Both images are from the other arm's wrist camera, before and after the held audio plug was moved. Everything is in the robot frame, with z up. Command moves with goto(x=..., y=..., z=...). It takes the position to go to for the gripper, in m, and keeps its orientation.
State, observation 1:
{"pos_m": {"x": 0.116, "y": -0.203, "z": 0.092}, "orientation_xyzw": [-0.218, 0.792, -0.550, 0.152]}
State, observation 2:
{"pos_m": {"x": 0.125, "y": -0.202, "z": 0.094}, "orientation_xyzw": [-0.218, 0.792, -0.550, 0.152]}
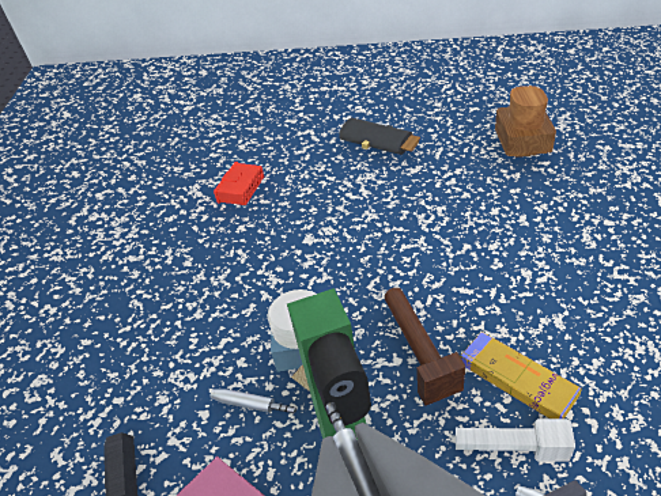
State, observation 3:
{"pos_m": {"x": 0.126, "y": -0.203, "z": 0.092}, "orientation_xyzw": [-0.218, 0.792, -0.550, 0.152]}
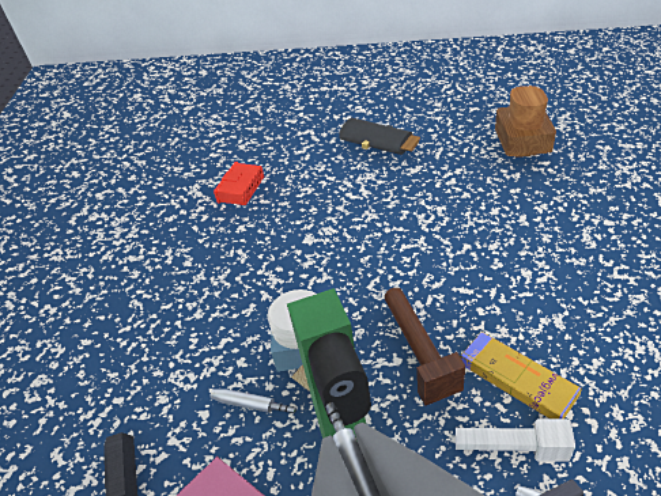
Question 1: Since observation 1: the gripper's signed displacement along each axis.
{"x": 0.010, "y": 0.000, "z": 0.000}

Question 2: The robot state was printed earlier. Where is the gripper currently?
{"x": 0.126, "y": -0.203, "z": 0.092}
